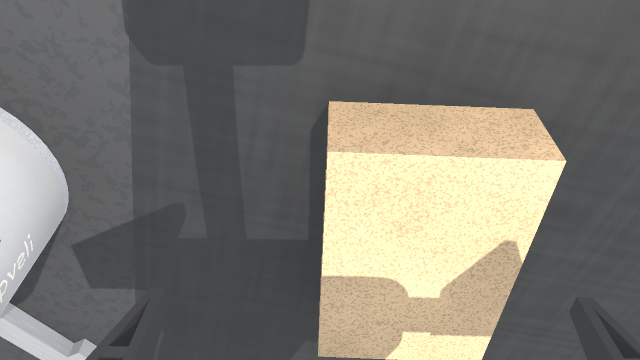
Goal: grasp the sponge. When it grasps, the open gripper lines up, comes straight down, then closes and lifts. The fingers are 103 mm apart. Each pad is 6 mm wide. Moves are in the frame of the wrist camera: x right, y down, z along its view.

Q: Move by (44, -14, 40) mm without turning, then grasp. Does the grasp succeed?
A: No

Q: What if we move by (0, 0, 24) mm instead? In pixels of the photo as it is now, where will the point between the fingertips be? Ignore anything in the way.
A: (359, 280)

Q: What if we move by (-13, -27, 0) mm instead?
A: (315, 192)

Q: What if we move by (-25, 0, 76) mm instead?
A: (288, 253)

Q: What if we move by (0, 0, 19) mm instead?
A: (361, 283)
